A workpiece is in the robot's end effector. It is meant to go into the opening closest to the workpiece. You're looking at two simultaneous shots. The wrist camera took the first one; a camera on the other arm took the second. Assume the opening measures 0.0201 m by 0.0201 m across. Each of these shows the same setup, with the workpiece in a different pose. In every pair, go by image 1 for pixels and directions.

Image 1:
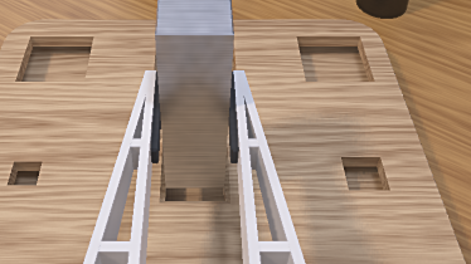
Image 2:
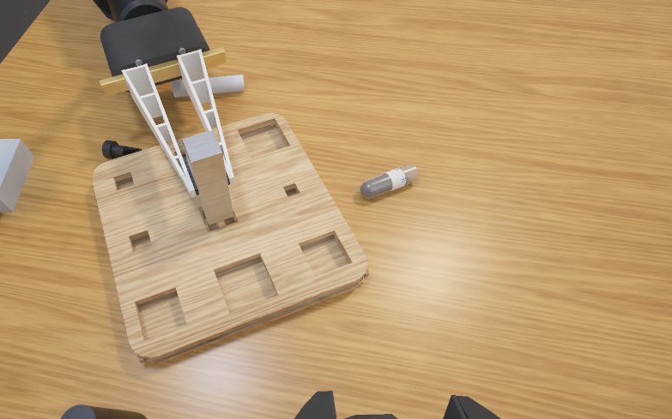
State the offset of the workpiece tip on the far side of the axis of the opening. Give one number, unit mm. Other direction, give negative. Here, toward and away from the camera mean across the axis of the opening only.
0.0
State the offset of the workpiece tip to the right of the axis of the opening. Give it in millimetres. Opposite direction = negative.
0.0
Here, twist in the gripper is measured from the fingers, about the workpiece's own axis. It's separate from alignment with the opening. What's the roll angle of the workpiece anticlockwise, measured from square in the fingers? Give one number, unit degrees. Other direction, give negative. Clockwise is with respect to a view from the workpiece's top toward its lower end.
0.0
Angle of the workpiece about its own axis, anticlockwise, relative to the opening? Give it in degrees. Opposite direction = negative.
0.0
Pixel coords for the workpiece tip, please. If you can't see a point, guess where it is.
(194, 164)
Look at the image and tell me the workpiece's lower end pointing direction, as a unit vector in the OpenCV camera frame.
[0.00, 0.71, 0.71]
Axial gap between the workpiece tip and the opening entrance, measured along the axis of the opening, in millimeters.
4.9 mm

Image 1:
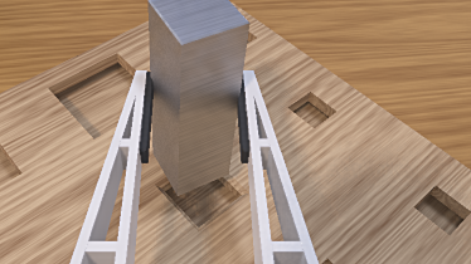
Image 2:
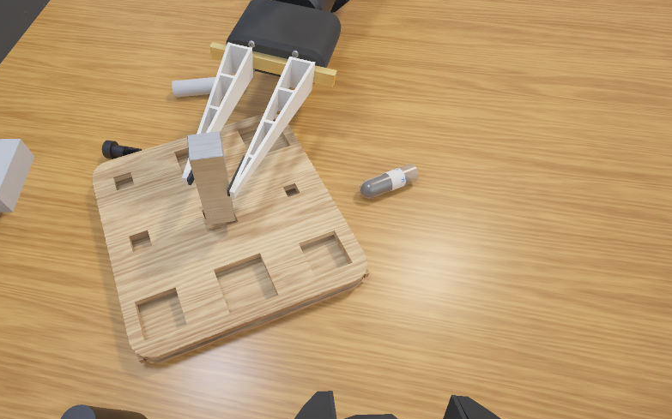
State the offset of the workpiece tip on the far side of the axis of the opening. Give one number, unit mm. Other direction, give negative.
3.0
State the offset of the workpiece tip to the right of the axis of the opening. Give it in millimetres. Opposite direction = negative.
-4.5
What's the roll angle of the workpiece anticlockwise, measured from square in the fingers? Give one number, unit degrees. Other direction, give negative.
27.9
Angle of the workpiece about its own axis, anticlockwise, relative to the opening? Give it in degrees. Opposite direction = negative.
-12.8
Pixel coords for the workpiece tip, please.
(190, 164)
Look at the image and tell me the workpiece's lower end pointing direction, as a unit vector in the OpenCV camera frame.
[-0.04, 0.70, 0.71]
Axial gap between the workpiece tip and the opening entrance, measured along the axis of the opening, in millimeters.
9.8 mm
